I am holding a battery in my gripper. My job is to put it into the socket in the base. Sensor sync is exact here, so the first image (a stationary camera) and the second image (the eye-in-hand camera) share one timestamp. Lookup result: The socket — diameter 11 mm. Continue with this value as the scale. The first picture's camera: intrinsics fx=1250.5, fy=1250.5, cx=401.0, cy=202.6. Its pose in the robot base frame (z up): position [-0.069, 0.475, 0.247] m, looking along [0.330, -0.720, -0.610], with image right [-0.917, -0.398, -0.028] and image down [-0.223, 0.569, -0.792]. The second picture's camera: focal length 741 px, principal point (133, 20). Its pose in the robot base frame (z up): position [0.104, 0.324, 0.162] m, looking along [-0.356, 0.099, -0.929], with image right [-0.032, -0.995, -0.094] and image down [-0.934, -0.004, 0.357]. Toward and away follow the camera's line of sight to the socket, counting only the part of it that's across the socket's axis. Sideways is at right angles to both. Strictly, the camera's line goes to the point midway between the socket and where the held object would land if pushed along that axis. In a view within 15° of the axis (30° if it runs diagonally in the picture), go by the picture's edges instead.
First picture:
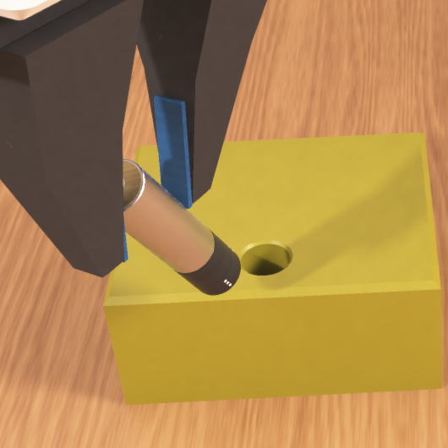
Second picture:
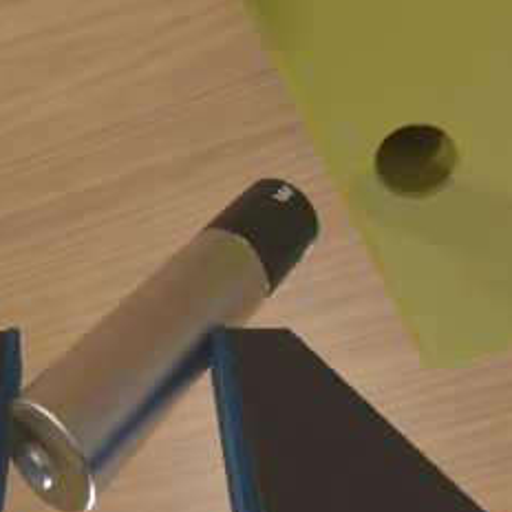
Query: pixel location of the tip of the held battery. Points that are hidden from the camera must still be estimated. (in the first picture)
(217, 271)

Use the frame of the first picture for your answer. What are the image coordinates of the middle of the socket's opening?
(265, 257)

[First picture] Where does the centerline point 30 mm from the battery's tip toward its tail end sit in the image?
(152, 216)

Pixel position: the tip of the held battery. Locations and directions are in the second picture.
(281, 214)

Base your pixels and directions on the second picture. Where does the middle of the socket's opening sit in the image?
(417, 161)

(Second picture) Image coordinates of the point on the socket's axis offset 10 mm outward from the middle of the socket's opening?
(438, 203)

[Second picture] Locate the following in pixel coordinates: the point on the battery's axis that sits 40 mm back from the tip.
(74, 427)

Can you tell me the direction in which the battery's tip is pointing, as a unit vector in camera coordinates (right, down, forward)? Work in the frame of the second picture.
[0.60, -0.26, 0.75]

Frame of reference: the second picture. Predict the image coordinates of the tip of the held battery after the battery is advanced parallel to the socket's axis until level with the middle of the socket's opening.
(273, 163)

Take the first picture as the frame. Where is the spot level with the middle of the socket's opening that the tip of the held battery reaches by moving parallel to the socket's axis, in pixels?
(224, 315)

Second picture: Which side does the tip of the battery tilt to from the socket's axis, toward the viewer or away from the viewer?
Away

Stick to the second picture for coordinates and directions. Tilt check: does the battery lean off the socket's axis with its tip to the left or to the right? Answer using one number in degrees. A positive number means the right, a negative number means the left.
28.7

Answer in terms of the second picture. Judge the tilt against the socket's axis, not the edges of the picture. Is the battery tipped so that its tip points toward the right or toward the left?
Its tip points toward the right.

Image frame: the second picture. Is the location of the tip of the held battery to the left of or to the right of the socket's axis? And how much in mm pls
Left, 19.0 mm

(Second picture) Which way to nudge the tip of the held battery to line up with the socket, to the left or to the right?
Right

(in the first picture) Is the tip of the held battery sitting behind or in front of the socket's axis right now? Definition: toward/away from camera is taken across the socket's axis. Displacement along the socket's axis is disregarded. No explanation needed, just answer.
In front

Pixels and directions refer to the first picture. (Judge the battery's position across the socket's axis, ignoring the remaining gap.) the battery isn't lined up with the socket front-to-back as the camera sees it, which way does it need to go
back, away from the camera

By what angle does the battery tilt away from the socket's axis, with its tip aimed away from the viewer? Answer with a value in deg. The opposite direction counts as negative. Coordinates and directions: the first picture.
25.6

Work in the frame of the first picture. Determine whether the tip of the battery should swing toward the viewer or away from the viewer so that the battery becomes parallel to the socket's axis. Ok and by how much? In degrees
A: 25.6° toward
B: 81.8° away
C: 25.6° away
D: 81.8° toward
A
